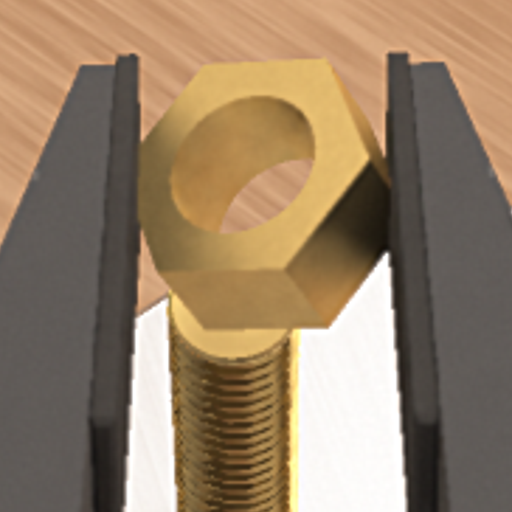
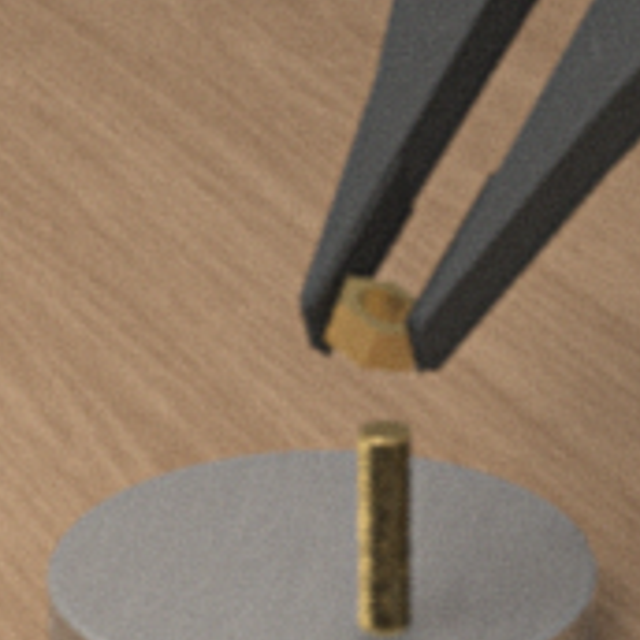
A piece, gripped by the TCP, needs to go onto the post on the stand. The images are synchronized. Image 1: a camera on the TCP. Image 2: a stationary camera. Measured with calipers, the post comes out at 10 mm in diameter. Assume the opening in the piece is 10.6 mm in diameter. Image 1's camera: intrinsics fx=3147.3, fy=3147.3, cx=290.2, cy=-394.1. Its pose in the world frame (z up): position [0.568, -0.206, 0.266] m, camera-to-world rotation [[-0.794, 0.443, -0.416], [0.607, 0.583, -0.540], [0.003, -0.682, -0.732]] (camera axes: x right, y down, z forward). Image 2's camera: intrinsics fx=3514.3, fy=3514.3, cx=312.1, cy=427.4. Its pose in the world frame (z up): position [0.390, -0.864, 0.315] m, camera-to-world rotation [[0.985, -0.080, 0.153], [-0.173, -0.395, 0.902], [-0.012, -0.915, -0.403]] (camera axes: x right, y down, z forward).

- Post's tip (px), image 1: [233, 302]
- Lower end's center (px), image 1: [289, 226]
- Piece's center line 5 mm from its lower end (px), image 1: [262, 189]
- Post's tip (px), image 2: [384, 430]
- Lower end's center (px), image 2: [370, 345]
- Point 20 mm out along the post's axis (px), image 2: [384, 325]
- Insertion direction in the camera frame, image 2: [0.01, 0.92, 0.40]
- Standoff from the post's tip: 14.7 mm
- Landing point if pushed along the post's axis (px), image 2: [370, 420]
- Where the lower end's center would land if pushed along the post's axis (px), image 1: [288, 334]

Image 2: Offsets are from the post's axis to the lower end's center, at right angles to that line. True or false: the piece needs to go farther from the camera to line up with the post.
False

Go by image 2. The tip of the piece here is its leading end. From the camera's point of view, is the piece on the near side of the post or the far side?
The far side.

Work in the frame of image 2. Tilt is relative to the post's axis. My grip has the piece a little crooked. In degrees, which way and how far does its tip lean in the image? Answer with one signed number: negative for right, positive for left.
20°

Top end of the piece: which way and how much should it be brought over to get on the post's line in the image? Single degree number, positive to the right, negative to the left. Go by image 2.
-20°

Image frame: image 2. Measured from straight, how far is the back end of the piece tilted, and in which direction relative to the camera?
10°, toward the camera

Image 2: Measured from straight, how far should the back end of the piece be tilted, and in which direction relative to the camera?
10°, away from the camera

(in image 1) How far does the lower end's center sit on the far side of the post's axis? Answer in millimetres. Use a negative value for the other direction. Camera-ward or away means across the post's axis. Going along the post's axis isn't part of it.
-2.7

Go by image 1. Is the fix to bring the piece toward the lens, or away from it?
Away from the lens, 2.7 mm.
